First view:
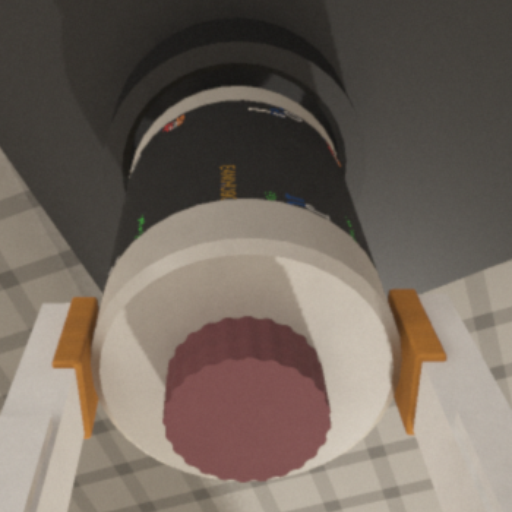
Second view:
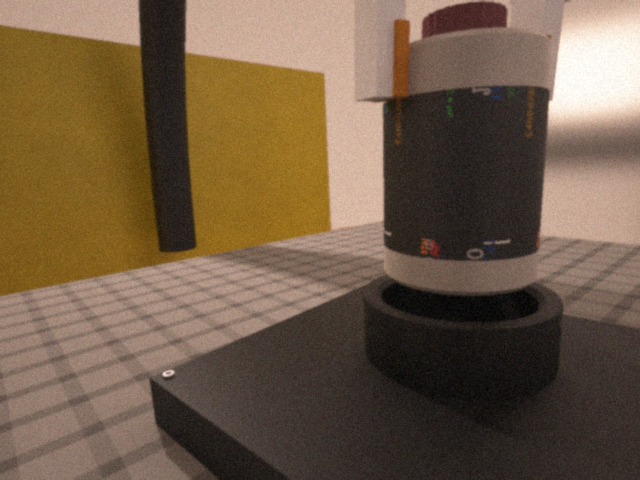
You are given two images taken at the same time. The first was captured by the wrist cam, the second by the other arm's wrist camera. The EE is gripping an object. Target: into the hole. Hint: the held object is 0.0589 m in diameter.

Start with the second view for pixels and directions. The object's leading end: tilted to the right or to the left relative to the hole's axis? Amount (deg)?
0 degrees

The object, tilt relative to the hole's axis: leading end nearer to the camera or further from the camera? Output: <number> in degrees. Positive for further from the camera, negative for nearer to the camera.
0
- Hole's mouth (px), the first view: (233,174)
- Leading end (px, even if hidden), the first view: (233,185)
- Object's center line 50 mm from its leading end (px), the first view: (238,279)
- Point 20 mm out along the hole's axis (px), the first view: (235,205)
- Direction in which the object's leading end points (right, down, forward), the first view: [0.06, -0.54, 0.84]
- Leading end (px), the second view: (456,273)
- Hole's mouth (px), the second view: (455,291)
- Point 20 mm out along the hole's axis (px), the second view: (456,244)
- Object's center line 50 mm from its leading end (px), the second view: (459,149)
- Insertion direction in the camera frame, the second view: [0.05, 0.98, 0.19]
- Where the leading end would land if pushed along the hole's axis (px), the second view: (455,291)
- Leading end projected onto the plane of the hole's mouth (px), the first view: (233,174)

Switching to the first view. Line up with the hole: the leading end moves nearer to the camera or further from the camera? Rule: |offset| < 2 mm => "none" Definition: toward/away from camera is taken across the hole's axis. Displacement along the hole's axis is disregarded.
none
